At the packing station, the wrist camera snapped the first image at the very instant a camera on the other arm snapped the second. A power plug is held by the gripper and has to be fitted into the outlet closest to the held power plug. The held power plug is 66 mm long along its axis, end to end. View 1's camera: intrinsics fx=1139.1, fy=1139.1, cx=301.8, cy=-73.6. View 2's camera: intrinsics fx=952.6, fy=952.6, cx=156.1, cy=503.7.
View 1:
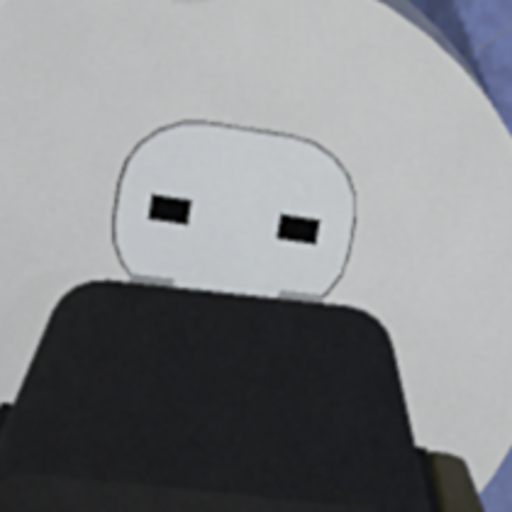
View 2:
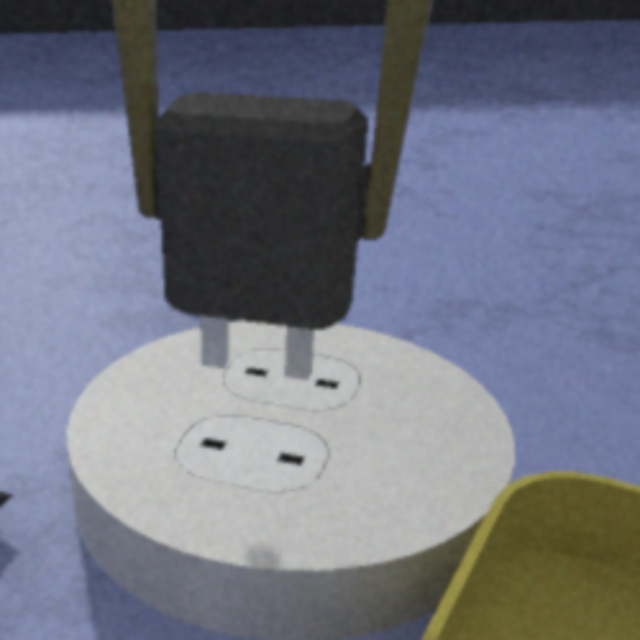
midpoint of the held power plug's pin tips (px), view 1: (225, 295)
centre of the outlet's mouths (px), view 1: (234, 219)
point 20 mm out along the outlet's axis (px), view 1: (228, 273)
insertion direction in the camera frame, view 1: [-0.02, -0.15, 0.99]
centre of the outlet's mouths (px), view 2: (251, 451)
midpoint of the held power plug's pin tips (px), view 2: (256, 370)
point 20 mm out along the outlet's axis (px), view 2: (253, 388)
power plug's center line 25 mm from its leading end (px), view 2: (257, 281)
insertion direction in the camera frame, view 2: [0.03, 0.78, 0.62]
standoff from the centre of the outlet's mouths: 24.6 mm
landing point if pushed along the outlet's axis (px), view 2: (253, 448)
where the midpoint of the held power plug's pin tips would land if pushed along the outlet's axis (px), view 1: (232, 227)
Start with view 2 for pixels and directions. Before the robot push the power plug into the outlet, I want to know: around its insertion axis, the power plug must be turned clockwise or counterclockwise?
Clockwise
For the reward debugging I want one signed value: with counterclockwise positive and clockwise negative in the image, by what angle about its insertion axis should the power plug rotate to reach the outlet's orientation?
-2°
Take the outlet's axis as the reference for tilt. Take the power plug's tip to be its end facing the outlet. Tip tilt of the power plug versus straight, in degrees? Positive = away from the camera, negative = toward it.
+2°
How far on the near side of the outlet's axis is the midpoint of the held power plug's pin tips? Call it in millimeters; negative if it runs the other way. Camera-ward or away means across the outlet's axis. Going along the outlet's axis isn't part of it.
-1.3
